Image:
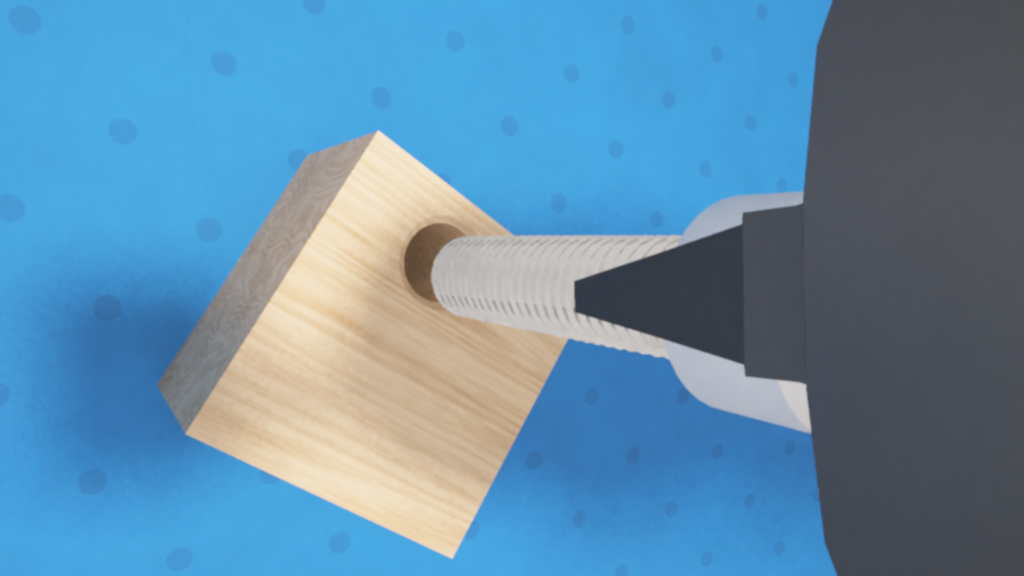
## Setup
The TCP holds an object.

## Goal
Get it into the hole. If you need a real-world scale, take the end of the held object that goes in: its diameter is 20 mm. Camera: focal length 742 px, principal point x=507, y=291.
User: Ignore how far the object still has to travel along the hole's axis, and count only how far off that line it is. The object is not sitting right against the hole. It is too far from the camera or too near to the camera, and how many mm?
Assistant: Too far from the camera, by 1 mm.
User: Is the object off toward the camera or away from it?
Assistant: away
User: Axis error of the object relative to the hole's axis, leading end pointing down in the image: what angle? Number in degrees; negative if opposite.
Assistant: 0
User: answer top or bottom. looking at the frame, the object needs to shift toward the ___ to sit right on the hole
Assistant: top
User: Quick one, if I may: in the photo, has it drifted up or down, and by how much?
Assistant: Down, 3 mm
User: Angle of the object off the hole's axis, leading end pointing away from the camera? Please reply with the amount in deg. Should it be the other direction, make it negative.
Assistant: 0
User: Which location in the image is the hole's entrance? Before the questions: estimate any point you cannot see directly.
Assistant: x=444, y=262
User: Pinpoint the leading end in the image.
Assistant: x=466, y=276
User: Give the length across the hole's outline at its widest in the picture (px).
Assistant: 80 px
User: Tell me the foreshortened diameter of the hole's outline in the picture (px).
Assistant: 72 px
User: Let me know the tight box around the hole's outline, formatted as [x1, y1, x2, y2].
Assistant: [407, 222, 479, 302]
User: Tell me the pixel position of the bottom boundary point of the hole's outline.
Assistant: x=440, y=302
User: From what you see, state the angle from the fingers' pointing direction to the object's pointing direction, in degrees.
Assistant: 4°
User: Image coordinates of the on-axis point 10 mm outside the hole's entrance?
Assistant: x=461, y=264
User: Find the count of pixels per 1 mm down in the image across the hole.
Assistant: 3.9
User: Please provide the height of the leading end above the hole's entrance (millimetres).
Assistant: 11 mm
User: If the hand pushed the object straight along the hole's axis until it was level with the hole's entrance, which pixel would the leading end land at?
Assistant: x=447, y=274
